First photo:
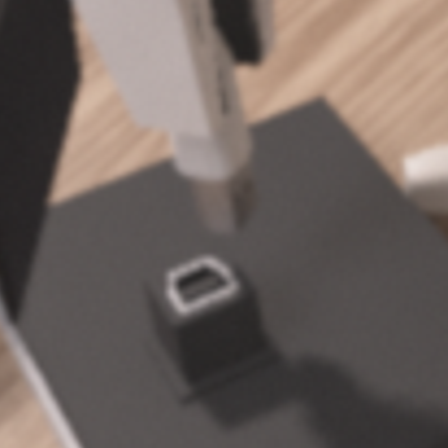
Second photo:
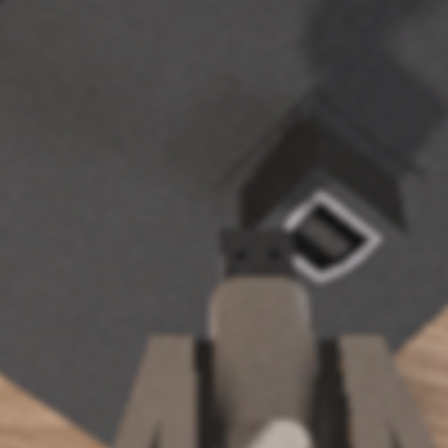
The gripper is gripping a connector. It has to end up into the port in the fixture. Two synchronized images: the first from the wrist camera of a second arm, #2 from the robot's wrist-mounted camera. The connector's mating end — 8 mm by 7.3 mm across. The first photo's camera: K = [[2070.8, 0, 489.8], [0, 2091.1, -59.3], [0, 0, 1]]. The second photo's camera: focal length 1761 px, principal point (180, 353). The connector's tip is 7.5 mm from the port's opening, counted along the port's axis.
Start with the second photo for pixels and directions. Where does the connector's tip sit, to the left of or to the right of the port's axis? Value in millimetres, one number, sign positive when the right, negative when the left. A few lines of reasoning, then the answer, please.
Tip at (254, 255), port at (324, 240)
Gap along the axis ≈ 7.5 mm
Pushed straight in, it lands at (254, 221)
Its miss has a component of 68.9 px to the left
Scale that way ≈ 8.63 px/mm
Offset = 68.9 / 8.63 = 8.0 mm
Answer: -8.0

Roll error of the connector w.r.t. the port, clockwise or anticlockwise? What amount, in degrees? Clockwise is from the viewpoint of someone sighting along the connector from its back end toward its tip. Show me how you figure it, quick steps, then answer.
Across its tip, its midline runs from (219, 255) to (290, 255)
Matched to the port, that would run from (227, 236) to (281, 274)
So it's rolled about 40° anticlockwise
Answer: 40° anticlockwise

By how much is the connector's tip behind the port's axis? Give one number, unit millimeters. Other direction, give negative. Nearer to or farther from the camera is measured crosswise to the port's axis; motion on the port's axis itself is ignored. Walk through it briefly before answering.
The second photo: tip at (254, 255), port at (324, 240)
The first photo: tip at (228, 216), port at (199, 283)
Let g be the gap along the axis, d the offset away from the second photo's camera, and s the offset to the right in the second photo
s ≈ -8.0 mm
In the second photo it looks 1.0 mm out along the axis: 0.52 g + 0.86 d + 0.03 s = 1.0
In the first photo it looks 9.2 mm out along the axis: 0.75 g + 0.33 d - 0.57 s = 9.2
Solving: g = 7.6 mm, d = -3.1 mm
Answer: -3.1
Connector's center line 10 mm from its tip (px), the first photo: (217, 168)
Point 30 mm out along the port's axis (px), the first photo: (168, 135)
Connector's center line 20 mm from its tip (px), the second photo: (261, 360)
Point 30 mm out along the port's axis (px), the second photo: (337, 390)
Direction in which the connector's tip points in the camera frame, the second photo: [0.00, -0.58, 0.81]
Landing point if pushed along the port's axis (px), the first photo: (235, 251)

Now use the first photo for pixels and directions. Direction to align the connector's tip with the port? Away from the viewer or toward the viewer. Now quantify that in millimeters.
5.5 mm toward
